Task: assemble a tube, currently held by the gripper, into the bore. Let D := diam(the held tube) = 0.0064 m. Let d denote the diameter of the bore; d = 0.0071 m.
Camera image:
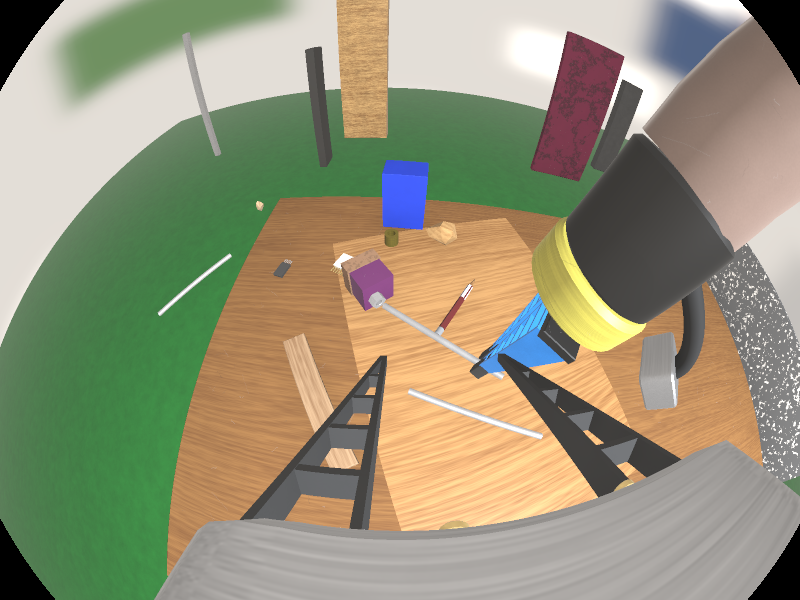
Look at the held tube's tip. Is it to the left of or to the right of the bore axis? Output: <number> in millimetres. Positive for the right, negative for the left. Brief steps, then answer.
Leading end at (384, 305), bore at (379, 302)
Gap along the axis ≈ 5.7 mm
Pushed straight in, it lands at (381, 301)
Its miss has a component of 2.1 px to the right
Scale that way ≈ 0.96 px/mm
Offset = 2.1 / 0.96 = 2.2 mm
Answer: 2.2

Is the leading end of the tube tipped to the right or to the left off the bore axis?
Left
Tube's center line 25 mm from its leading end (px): (403, 317)
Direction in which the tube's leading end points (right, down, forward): [-0.79, -0.46, 0.40]
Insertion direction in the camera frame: [-0.57, -0.68, 0.45]
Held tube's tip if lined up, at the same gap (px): (382, 306)
